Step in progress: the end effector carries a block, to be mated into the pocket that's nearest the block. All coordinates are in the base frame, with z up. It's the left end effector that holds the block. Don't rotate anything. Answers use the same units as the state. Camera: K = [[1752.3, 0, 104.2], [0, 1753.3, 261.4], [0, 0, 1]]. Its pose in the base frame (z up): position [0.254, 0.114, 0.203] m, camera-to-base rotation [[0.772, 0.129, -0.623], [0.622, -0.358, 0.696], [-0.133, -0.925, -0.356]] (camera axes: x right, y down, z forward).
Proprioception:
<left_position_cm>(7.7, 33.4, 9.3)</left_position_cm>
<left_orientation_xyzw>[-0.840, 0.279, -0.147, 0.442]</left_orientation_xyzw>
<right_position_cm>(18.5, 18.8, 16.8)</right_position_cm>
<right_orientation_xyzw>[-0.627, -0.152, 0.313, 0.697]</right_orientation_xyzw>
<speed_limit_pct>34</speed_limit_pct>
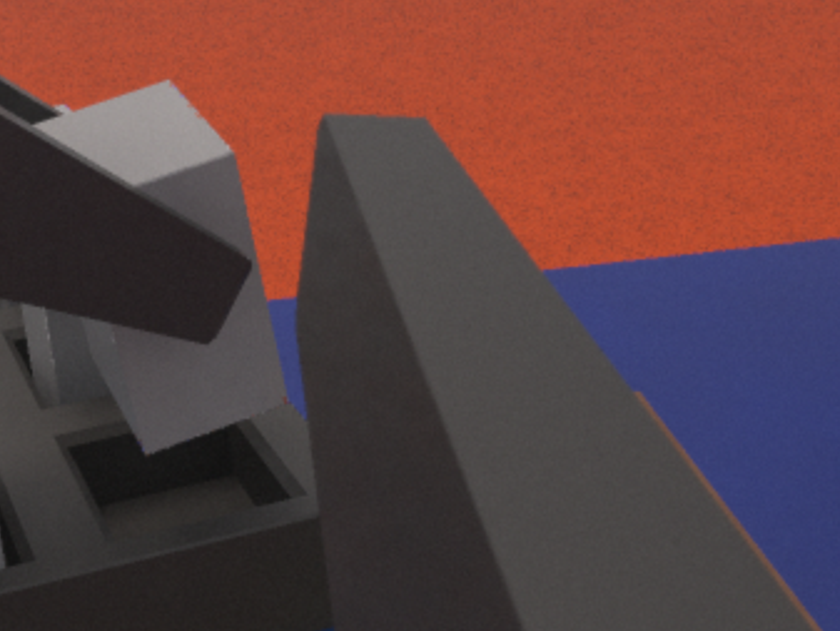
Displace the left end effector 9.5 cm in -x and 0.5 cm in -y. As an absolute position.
(-1.8, 32.9, 9.3)

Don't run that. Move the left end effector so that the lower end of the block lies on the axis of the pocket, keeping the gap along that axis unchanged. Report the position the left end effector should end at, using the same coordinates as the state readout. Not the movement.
(7.5, 33.0, 9.3)
